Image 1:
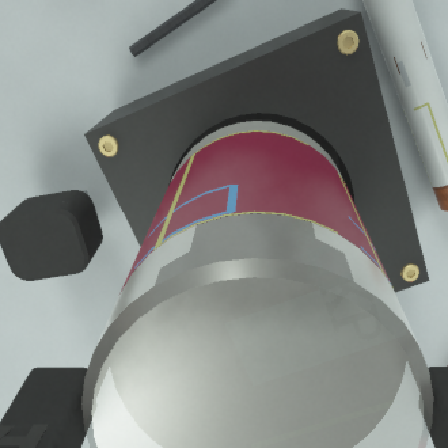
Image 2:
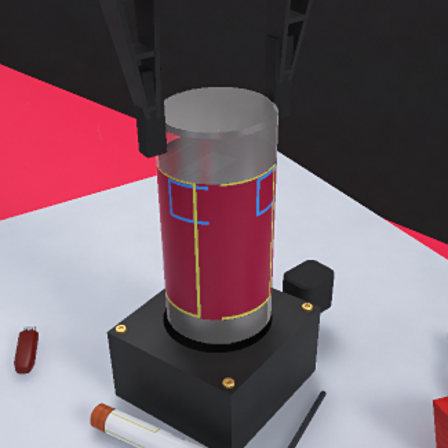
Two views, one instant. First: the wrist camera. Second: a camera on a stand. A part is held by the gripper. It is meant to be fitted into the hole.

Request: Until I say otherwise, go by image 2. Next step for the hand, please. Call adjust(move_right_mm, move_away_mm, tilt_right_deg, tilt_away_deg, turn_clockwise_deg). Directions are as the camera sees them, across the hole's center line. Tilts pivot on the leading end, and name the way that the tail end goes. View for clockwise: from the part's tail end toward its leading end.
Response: adjust(-0.8, -0.4, 0, 0, 0)
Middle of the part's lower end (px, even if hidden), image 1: (257, 217)
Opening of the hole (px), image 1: (260, 215)
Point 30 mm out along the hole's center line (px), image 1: (261, 247)
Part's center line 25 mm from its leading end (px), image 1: (257, 244)
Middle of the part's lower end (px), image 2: (218, 312)
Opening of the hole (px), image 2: (217, 317)
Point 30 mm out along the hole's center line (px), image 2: (216, 272)
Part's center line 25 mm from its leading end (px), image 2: (218, 275)
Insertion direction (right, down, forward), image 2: [0.05, 0.80, 0.60]
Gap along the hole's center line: 2.5 mm
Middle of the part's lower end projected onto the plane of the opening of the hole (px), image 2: (218, 316)
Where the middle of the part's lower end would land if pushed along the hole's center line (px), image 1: (257, 215)
